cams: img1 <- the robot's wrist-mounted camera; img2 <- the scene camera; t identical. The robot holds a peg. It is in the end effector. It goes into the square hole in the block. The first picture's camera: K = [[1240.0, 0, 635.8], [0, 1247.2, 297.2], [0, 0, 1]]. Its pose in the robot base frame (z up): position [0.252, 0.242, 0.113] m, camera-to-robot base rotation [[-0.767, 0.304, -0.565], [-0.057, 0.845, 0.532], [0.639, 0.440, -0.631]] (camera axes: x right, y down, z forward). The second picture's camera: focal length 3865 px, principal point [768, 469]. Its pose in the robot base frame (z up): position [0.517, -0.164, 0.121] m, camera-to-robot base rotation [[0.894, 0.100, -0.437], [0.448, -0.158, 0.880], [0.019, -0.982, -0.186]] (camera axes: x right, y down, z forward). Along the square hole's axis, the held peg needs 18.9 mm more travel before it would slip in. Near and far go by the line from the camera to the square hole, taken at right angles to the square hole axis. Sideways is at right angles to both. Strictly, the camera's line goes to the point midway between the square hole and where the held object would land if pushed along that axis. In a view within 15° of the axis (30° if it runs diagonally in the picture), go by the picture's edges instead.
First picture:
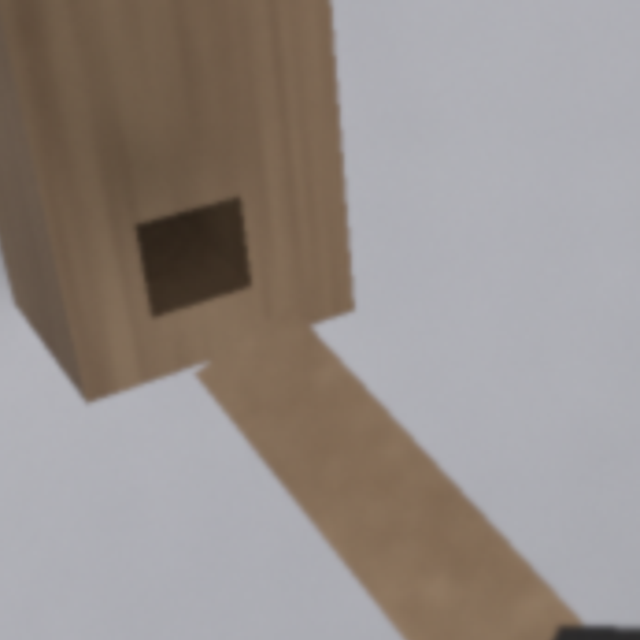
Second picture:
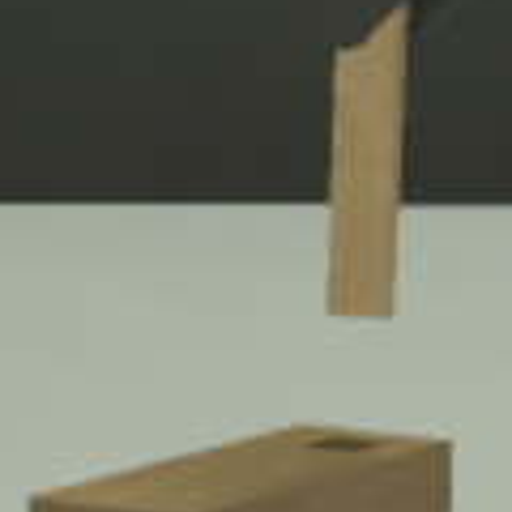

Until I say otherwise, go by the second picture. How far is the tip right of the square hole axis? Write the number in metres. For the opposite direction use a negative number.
0.0022
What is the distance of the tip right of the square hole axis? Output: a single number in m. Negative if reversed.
0.0022
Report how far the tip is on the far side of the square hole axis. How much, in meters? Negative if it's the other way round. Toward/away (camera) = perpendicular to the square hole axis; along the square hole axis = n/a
-0.0015
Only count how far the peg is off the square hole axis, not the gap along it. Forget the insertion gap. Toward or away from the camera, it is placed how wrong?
Too much toward the camera
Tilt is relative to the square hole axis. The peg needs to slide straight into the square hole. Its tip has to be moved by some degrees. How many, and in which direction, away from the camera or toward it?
5 degrees, away from the camera.
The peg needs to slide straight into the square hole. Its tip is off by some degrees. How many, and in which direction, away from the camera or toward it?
5 degrees, toward the camera.
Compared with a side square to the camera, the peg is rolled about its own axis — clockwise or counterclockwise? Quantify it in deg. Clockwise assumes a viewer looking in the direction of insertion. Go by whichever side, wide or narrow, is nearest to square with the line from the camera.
Unclear from this view: probably between 25° clockwise and 9° counterclockwise. I'd look again from closer, or from another side.
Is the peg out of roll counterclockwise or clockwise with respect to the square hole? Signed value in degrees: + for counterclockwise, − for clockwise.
23
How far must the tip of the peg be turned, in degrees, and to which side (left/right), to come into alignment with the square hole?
2 degrees, right
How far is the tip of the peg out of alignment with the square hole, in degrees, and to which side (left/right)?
2 degrees, left
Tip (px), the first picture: [266, 371]
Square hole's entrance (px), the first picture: [196, 257]
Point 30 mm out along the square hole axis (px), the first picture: [370, 434]
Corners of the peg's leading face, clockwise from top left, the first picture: [193, 373], [289, 304], [331, 369], [243, 435]
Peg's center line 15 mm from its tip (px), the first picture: [368, 491]
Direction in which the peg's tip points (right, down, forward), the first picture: [-0.64, -0.52, 0.57]
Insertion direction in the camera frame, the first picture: [-0.64, -0.44, 0.63]
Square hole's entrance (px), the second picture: [345, 444]
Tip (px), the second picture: [360, 316]
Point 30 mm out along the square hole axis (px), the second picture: [344, 237]
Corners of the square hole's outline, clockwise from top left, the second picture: [300, 446], [335, 436], [389, 442], [354, 452]
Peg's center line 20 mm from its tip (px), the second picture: [365, 176]
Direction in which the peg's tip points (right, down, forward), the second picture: [-0.05, 0.99, 0.09]
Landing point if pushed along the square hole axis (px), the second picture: [360, 446]
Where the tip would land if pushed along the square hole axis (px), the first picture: [166, 265]
